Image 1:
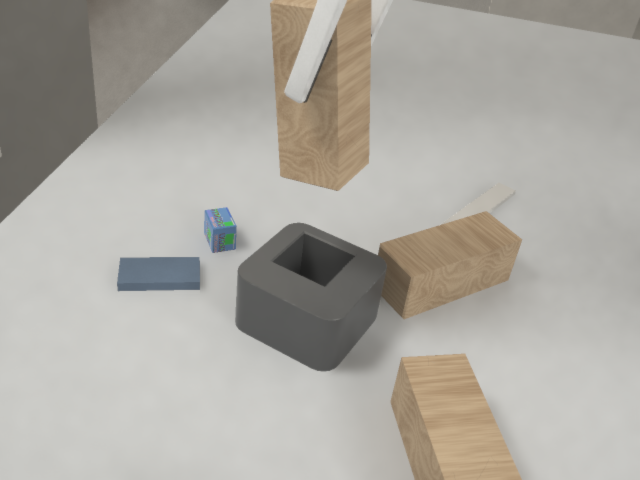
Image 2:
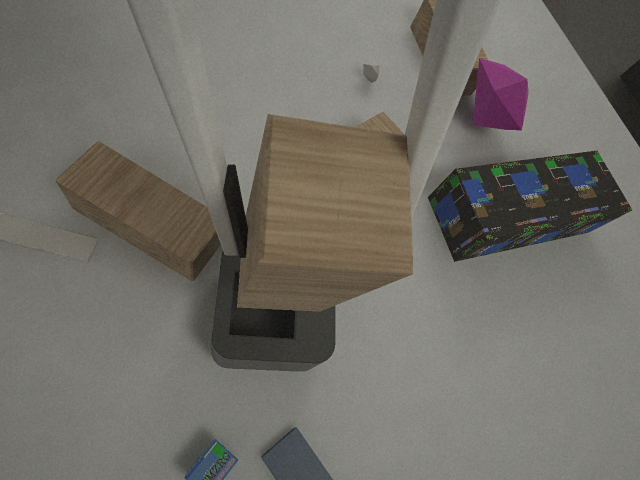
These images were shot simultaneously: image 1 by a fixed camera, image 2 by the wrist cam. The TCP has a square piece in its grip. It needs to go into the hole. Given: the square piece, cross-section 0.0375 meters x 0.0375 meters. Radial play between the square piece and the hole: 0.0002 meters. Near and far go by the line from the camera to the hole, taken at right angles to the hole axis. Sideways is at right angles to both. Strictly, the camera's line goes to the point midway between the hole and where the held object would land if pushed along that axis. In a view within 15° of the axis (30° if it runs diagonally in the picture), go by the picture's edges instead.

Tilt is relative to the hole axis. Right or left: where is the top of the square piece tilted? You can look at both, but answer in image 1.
left
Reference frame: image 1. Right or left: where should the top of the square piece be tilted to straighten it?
right
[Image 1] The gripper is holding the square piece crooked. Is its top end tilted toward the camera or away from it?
away
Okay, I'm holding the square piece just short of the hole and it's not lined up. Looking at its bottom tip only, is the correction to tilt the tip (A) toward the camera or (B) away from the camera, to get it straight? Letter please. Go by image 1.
B
